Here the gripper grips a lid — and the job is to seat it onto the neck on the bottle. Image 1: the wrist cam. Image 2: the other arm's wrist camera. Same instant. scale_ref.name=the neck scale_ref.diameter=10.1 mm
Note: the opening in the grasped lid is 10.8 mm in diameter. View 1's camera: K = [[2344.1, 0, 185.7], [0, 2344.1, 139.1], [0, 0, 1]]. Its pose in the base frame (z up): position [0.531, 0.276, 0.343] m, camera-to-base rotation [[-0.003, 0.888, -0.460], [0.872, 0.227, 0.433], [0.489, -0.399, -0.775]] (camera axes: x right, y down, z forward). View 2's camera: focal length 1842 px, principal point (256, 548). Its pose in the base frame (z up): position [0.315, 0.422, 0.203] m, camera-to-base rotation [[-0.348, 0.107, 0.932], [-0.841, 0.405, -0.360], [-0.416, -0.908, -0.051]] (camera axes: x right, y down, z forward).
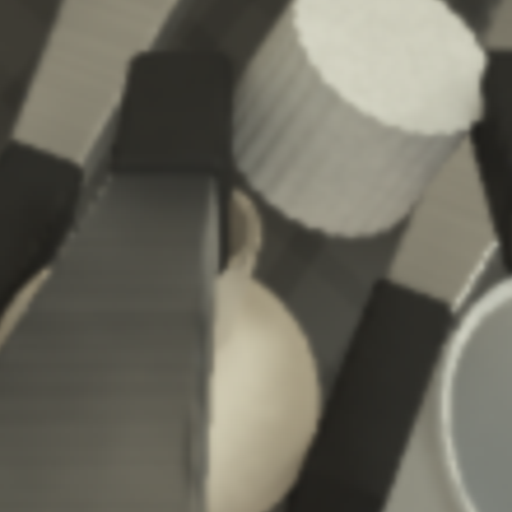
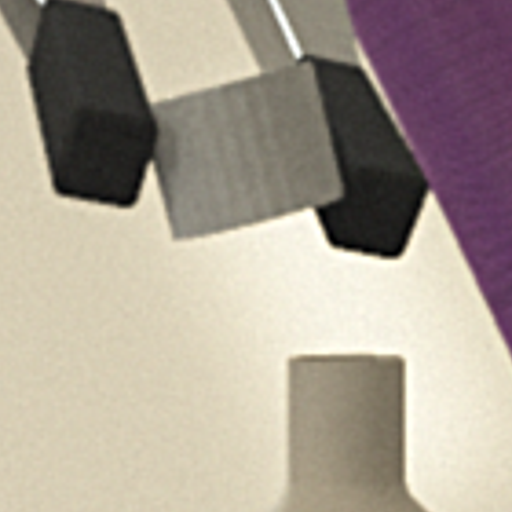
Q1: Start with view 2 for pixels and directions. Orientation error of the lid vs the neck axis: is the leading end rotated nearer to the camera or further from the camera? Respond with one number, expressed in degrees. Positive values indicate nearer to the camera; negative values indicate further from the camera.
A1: -5
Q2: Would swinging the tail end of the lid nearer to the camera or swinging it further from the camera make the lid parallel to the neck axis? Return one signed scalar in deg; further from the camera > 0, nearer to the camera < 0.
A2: 5
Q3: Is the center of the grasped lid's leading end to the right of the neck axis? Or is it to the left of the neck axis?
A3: Left
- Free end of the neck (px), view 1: (193, 222)
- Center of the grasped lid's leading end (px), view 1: (319, 151)
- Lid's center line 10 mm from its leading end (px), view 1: (385, 59)
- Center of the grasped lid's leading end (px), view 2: (258, 217)
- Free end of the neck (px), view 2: (346, 357)
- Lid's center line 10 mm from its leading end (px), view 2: (227, 98)
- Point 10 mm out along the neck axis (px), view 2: (346, 237)
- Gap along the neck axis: 11.8 mm
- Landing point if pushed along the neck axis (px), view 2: (259, 357)
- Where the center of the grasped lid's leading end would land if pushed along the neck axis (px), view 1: (287, 257)
